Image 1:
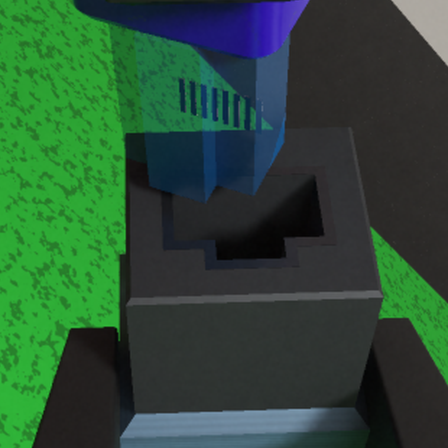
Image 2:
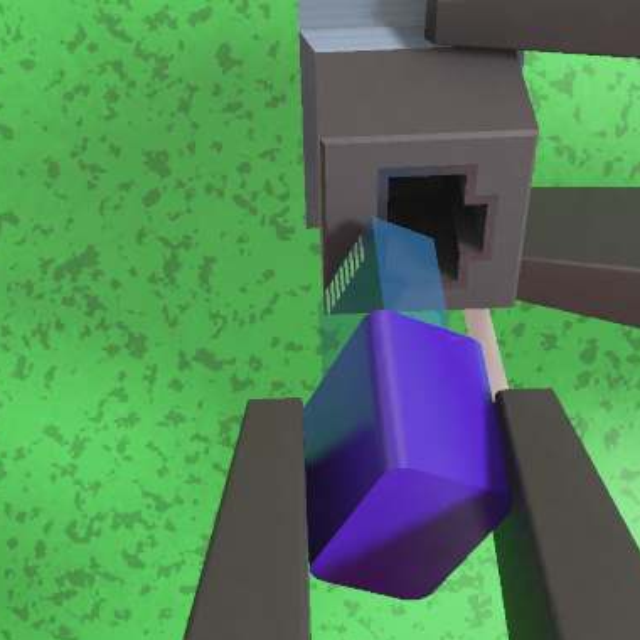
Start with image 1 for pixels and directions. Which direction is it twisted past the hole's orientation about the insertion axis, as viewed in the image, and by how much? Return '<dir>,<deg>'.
clockwise,27
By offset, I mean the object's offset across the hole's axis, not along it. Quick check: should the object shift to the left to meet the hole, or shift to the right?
It should shift to the right.
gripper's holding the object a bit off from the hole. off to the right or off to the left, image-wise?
to the left
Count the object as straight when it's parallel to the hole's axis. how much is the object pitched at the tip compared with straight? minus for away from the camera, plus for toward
-2°
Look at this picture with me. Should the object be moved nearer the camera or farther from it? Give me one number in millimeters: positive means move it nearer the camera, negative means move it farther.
+5 mm
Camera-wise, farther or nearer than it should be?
Farther
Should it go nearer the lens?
Yes
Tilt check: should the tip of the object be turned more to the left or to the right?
left
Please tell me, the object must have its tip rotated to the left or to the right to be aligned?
To the left.
